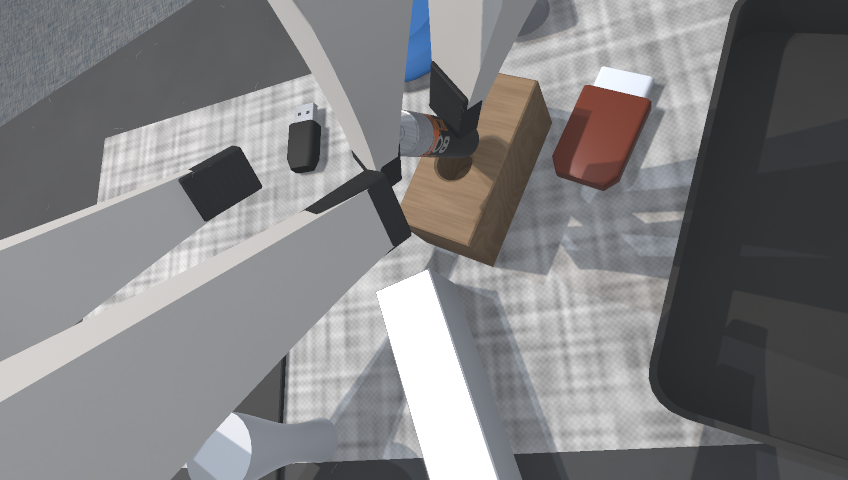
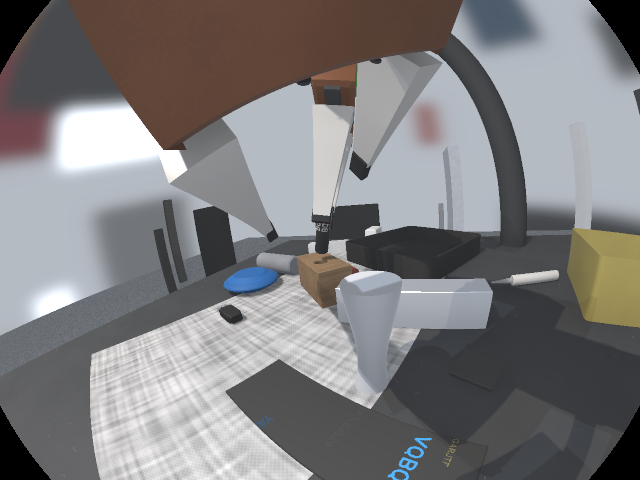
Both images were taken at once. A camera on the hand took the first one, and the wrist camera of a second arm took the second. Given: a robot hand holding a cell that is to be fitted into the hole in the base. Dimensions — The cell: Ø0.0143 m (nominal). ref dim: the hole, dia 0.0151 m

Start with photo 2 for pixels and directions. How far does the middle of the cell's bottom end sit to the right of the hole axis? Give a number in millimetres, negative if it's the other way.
1.8

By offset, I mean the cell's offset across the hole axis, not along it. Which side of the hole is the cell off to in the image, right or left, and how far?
Right, 1.8 mm

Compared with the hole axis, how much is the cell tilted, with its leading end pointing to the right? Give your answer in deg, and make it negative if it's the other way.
-10

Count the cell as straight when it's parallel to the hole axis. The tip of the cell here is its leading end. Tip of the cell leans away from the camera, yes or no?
Yes

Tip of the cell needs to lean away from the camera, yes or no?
No

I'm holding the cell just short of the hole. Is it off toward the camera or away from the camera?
It's off away from the camera.

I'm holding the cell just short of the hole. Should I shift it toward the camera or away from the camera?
I should shift it toward the camera.
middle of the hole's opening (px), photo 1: [453, 162]
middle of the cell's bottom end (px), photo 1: [462, 139]
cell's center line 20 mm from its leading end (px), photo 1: [440, 137]
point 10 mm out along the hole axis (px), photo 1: [445, 152]
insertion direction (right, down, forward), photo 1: [0.36, 0.26, 0.90]
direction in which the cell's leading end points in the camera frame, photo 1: [0.45, -0.12, 0.88]
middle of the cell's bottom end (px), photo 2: [321, 250]
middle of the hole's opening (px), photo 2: [321, 261]
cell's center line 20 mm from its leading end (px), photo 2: [322, 234]
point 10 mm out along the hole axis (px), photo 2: [319, 252]
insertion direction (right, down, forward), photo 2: [0.11, 0.97, 0.20]
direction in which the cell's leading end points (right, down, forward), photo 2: [-0.07, 0.85, 0.52]
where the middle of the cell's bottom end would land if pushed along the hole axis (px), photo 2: [322, 259]
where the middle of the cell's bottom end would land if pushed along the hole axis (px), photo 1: [469, 149]

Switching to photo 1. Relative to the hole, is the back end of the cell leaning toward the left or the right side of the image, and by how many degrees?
Toward the left side, 7 degrees

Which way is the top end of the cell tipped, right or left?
It's tipped left.

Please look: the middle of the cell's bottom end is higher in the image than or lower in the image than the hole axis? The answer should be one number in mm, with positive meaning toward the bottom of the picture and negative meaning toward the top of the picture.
-4.4

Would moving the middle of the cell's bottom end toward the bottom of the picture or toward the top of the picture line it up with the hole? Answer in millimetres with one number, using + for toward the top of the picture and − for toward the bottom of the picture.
-4.4
